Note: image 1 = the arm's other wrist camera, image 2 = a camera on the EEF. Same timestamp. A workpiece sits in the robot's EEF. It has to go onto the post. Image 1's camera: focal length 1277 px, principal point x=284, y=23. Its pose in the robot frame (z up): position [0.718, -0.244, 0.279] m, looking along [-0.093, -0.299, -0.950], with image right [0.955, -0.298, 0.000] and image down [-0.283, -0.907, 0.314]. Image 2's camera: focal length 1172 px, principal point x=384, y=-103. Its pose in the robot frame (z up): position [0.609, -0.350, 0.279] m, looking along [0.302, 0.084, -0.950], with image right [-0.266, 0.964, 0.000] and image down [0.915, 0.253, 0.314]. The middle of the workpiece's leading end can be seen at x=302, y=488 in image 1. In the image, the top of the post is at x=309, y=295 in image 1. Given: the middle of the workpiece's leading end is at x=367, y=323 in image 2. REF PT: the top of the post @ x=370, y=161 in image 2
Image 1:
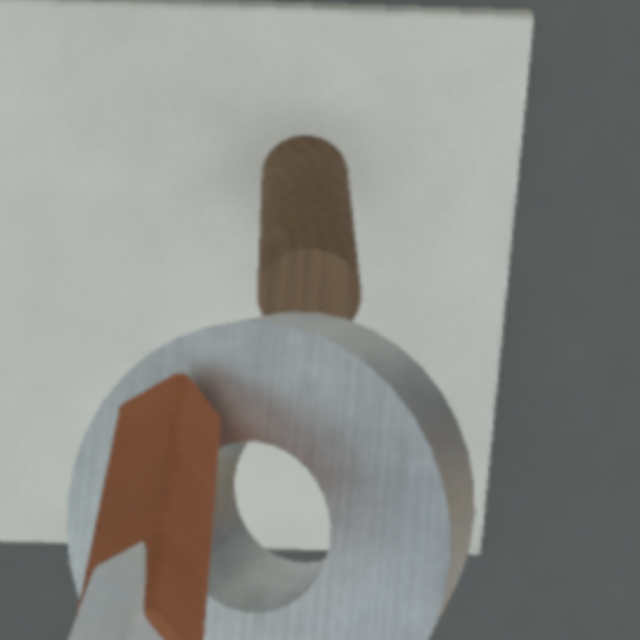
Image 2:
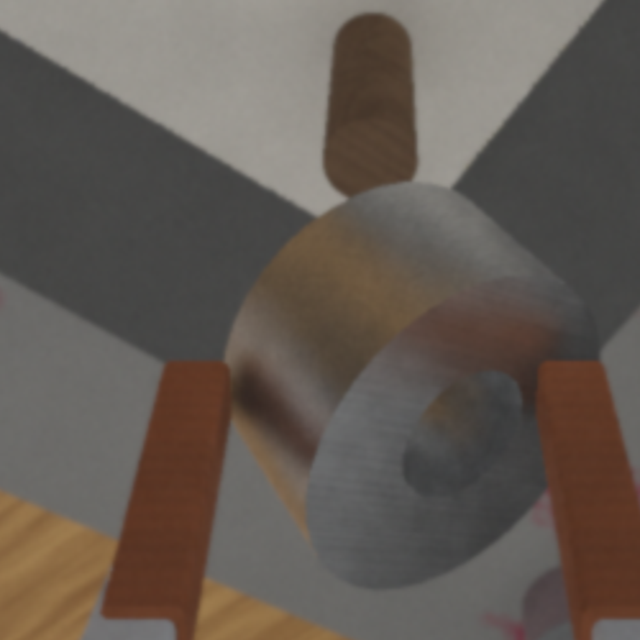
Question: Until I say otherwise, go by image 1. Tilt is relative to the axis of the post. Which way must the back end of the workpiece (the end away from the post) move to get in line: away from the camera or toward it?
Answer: Away from the camera
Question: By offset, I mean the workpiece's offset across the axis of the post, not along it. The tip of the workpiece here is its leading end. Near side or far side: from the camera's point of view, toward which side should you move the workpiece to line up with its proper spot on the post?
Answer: Near side
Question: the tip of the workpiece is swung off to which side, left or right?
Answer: right
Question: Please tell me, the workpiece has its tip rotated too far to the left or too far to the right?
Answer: Too far to the right.
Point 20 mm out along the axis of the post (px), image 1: x=312, y=383
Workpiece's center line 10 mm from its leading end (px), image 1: x=277, y=507
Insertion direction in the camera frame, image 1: [0.00, -0.31, 0.95]
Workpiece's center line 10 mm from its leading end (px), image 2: x=415, y=378
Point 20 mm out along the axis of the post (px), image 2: x=368, y=243
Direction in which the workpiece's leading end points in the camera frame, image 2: [-0.52, -0.30, 0.80]
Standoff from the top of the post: 3.76 cm
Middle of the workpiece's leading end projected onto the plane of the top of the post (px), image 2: x=371, y=151
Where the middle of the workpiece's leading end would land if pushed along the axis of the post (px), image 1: x=298, y=300
